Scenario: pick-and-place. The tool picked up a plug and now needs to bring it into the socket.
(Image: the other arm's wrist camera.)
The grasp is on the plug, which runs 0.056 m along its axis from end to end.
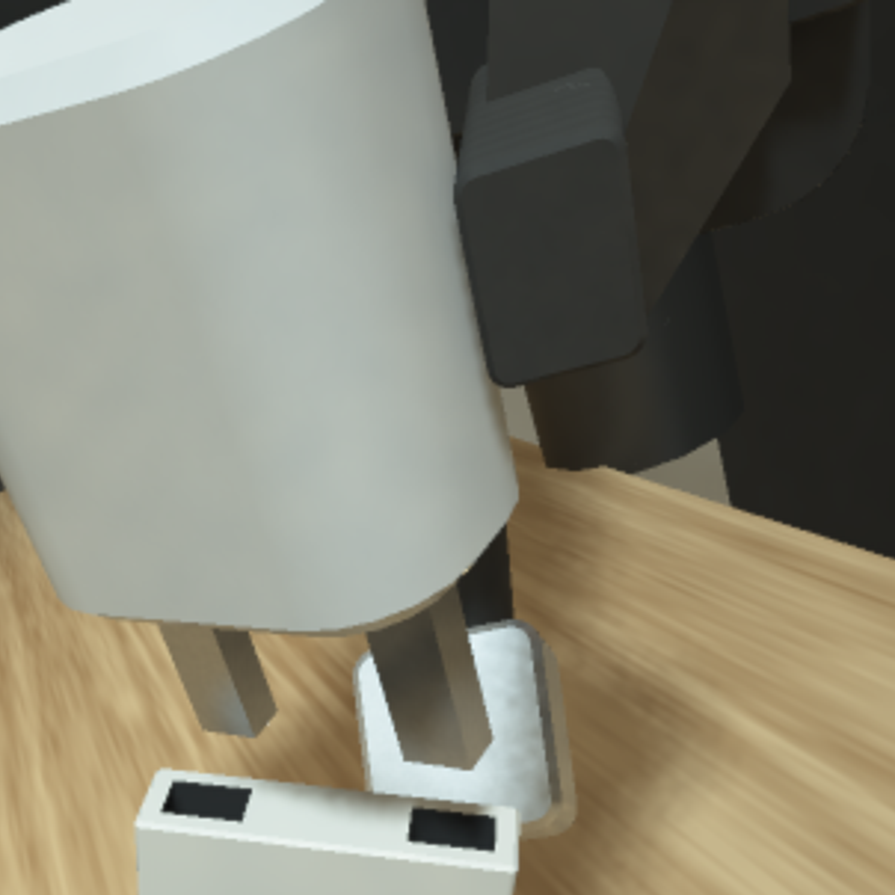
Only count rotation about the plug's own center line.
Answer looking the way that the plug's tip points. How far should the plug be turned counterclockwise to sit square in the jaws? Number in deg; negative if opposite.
24
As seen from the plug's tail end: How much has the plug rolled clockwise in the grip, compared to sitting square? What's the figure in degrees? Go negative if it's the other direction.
24
